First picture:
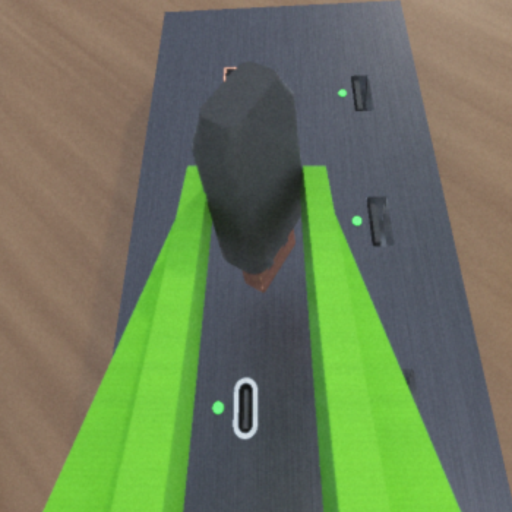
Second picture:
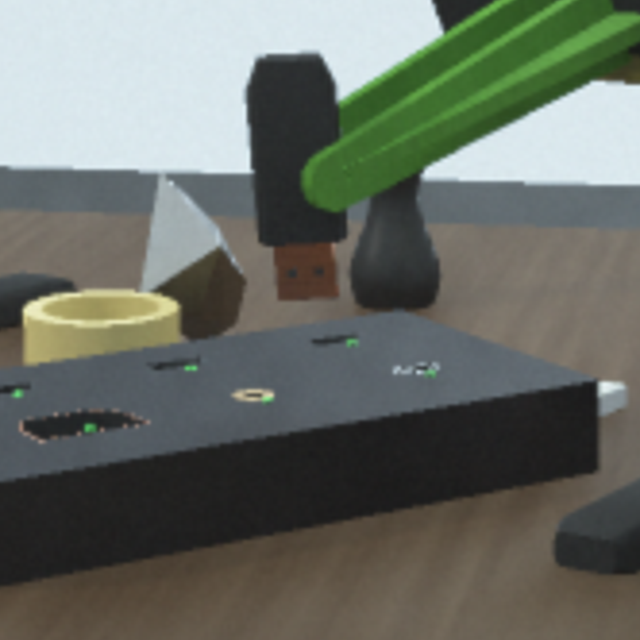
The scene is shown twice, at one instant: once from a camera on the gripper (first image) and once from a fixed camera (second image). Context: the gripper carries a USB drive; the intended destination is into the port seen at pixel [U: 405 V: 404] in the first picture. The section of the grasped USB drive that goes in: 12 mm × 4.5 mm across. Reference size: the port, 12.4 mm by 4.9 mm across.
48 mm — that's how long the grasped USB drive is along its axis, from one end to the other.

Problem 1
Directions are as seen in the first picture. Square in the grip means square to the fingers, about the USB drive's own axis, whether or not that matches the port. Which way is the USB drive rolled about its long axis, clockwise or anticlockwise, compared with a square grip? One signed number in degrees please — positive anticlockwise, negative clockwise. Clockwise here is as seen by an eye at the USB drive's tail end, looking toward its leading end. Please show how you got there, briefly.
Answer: Across its leading end, its midline runs from (261, 257) to (280, 268)
Square in the fingers, that would run from (259, 263) to (282, 262)
So it's rolled about 32° clockwise
Final answer: -32
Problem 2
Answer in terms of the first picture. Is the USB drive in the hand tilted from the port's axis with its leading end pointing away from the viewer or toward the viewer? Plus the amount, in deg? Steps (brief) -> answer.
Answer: Leading end at (270, 262)
30 mm back along its center line: (253, 169)
If it were straight, that would be at (259, 184)
The difference has a component of 14.0 px away from the viewer
At about 5.52 px/mm, that's 14.0 / 5.52 = 2.5 mm
Its tail end leans asin(2.5 / 30) = 5° that way, so its leading end points toward the viewer
Final answer: Toward, 5 degrees
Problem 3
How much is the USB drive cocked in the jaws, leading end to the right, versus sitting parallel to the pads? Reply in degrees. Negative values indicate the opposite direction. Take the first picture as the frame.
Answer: 6
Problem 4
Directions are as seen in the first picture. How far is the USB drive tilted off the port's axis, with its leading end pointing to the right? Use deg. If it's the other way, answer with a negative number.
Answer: 3
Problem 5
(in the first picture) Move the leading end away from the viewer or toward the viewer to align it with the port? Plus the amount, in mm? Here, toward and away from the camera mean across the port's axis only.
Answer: Toward, 17.4 mm
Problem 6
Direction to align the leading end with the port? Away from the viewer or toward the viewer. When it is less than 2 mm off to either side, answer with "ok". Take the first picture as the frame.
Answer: Toward
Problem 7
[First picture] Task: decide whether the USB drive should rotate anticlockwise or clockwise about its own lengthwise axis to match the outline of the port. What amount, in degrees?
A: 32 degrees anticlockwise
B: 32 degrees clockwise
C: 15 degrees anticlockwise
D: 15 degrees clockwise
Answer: A
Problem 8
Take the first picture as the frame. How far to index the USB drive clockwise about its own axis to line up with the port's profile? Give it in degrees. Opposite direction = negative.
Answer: -32
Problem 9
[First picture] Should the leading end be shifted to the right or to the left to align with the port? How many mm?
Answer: Right, 27.5 mm
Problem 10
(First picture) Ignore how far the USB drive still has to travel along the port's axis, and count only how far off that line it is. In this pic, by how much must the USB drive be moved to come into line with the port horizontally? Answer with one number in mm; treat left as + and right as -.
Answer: -27.5 mm
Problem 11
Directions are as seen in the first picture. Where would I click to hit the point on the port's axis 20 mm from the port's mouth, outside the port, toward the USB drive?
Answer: (418, 375)
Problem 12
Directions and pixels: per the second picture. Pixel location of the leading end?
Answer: (308, 296)
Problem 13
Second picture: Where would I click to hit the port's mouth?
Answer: (338, 339)
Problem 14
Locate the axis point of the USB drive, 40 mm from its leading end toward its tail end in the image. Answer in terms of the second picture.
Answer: (291, 98)
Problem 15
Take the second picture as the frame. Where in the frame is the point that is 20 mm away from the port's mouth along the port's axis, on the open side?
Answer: (336, 245)
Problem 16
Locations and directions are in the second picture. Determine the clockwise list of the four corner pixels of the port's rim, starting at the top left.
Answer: (306, 341), (357, 333), (369, 337), (318, 345)
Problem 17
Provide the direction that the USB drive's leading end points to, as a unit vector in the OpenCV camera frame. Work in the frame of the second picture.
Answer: [0.04, 0.92, 0.38]
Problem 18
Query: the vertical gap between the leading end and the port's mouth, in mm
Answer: 16.4 mm
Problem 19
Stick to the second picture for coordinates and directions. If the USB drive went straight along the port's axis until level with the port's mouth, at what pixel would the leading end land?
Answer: (310, 377)
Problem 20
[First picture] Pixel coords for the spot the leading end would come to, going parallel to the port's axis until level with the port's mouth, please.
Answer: (275, 294)
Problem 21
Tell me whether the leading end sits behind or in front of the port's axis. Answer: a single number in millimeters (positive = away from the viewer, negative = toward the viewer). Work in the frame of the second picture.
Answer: -32.0
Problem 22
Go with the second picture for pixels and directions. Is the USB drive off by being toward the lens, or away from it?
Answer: Toward the lens, 32.0 mm.
